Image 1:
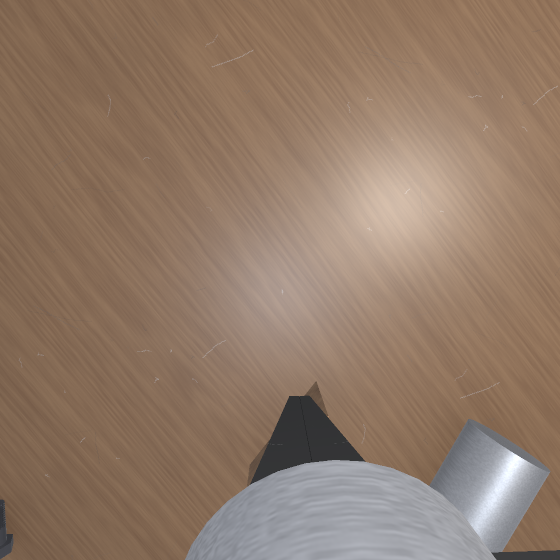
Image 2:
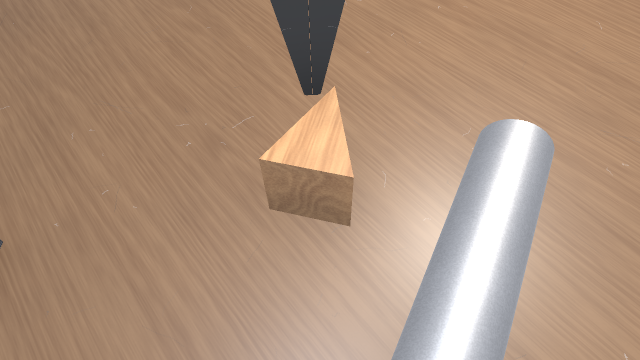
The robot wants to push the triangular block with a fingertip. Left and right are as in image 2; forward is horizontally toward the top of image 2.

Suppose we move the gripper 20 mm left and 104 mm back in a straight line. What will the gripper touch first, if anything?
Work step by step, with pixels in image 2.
Path of the gripper's tip: (312, 91) to (263, 257)
Height above the table: 38 mm to 38 mm
After 13 mm, a finger hits the triangular block at (317, 102).
Answer: The triangular block
